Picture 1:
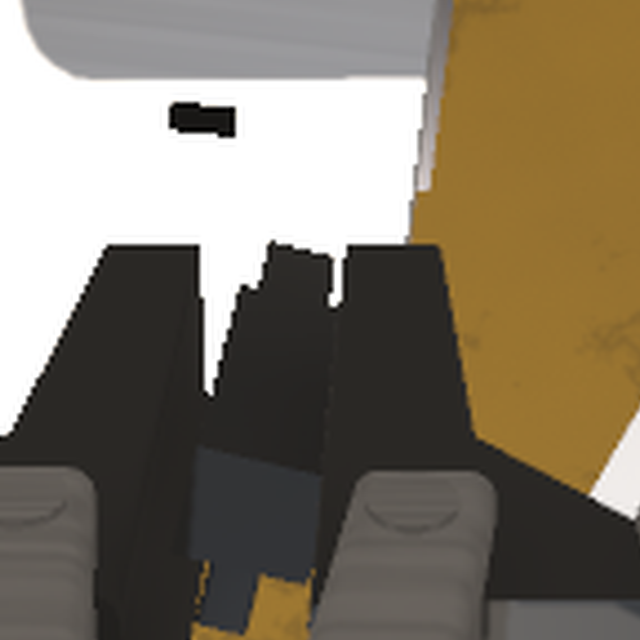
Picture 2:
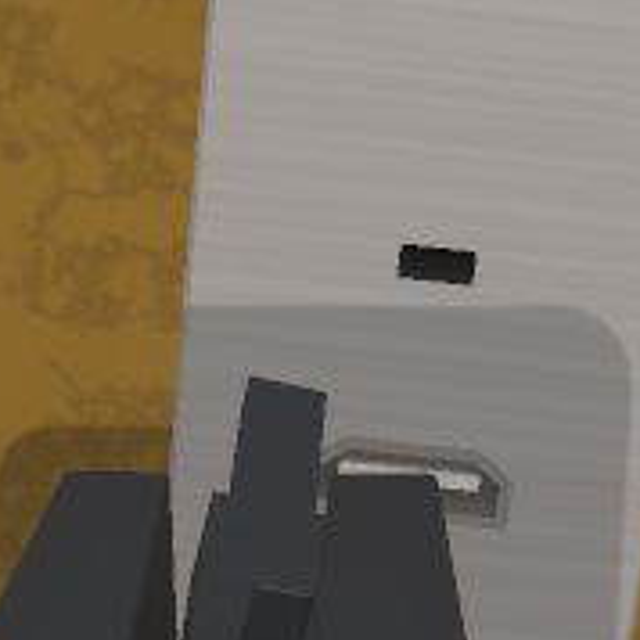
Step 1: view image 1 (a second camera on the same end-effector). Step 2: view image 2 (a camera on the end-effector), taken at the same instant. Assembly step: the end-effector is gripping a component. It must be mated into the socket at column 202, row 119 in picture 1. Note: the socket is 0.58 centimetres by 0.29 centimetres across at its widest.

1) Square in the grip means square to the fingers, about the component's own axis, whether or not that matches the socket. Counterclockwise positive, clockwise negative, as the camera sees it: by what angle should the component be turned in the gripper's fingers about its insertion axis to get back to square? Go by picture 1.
14°
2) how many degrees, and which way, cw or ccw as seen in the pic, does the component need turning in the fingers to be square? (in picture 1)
14° ccw
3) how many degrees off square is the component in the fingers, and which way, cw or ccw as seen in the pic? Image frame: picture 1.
14° cw
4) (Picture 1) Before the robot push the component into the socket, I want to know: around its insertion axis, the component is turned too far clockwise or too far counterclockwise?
Too far clockwise
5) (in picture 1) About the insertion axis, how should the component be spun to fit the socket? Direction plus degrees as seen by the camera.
CCW 7°
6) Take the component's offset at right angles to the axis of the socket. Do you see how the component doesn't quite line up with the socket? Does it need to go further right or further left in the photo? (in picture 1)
It needs to go further left.
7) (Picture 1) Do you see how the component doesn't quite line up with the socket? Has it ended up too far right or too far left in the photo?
It's ended up too far right.
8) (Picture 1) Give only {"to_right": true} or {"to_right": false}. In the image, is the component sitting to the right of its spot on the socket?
{"to_right": true}
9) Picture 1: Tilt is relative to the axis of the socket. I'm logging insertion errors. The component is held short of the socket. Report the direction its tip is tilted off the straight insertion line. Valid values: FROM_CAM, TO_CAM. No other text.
FROM_CAM
